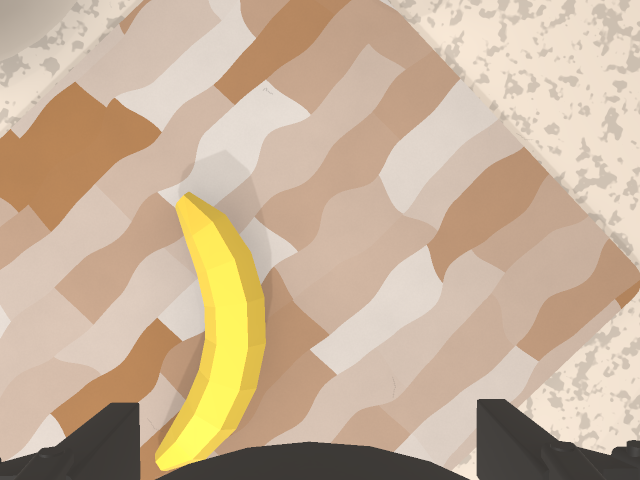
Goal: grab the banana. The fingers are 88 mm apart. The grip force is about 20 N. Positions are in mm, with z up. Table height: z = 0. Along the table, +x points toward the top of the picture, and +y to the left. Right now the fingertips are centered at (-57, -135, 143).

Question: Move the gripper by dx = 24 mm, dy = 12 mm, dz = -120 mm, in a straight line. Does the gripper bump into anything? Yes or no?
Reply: No

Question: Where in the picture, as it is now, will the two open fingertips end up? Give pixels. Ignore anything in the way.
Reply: (183, 294) and (378, 293)
